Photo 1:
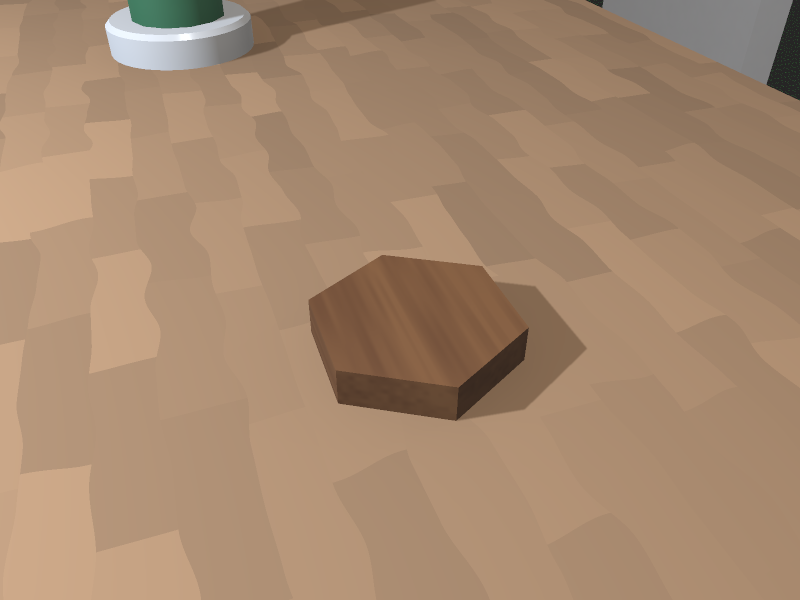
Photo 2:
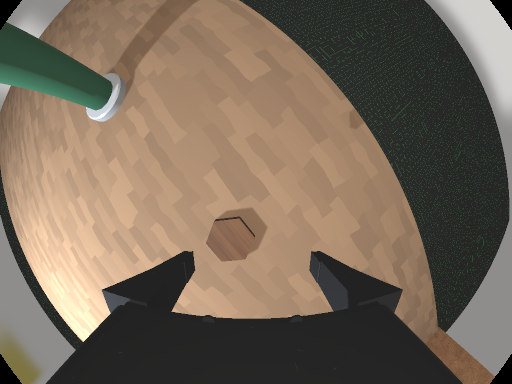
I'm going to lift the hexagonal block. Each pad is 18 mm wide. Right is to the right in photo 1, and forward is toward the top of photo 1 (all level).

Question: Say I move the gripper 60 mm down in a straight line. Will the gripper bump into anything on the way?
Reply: No
